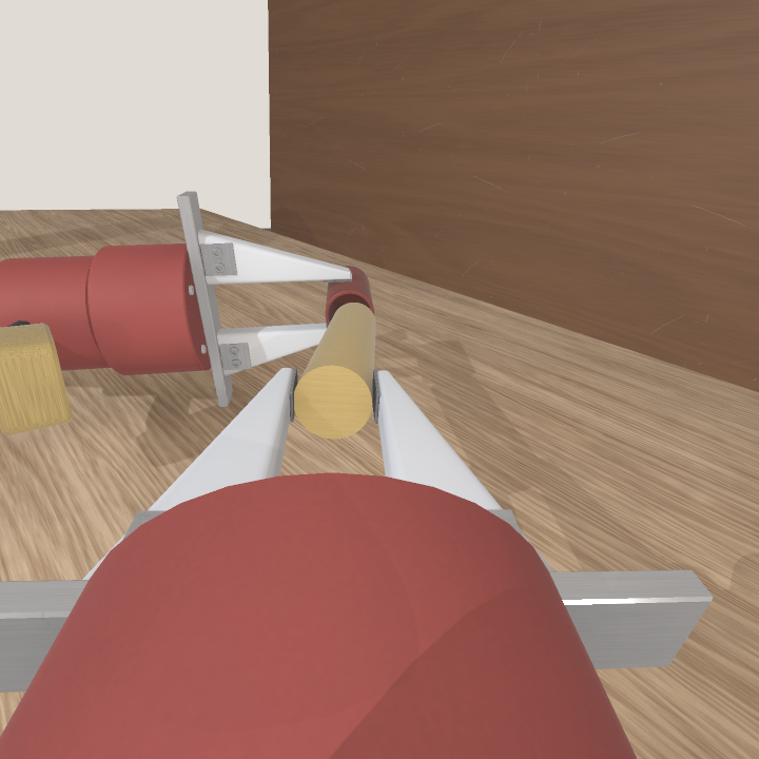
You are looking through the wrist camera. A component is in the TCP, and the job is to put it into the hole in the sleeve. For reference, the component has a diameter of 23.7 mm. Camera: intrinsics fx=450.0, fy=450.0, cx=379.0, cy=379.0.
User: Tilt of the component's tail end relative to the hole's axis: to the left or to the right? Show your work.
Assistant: Tip at [354, 324]
50 mm back along its center line: [347, 347]
If it were straight, that would be at [356, 366]
The difference has a component of 8.1 px to the left
At about 2.29 px/mm, that's 8.1 / 2.29 = 3.5 mm
Its tail end leans asin(3.5 / 50) = 4° that way, so its tip points to the right
So: left
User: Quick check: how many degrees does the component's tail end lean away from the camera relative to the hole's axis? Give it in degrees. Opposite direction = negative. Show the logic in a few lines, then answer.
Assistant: If it were straight, the component would be seen about 22° from end-on
It's seen about 12° from end-on
Its tail end leans 22 - 12 = 10° nearer to the camera, so its tip points further from the camera
So: -10
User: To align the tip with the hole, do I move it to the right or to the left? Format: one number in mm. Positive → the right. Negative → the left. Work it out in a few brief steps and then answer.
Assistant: Tip at [354, 324], hole at [349, 314]
Gap along the axis ≈ 11.0 mm
Pushed straight in, it lands at [353, 316]
Its miss has a component of 3.7 px to the right
Scale that way ≈ 1.79 px/mm
Offset = 3.7 / 1.79 = 2.1 mm
So: -2.1
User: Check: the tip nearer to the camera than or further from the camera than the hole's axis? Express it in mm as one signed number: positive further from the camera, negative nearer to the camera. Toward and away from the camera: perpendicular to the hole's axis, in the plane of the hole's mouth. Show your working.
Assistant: Tip at [354, 324], hole at [349, 314]
Gap along the axis ≈ 11.0 mm
Pushed straight in, it lands at [353, 316]
Its miss has a component of 2.3 px further from the camera
Scale that way ≈ 1.69 px/mm
Offset = 2.3 / 1.69 = 1.4 mm
So: 1.4
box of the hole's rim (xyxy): [328, 293, 371, 334]
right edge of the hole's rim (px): [371, 313]
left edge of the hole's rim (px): [328, 315]
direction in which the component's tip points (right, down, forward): [0.00, -0.32, 0.95]
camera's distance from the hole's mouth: 25.5 cm
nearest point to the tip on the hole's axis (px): [350, 322]
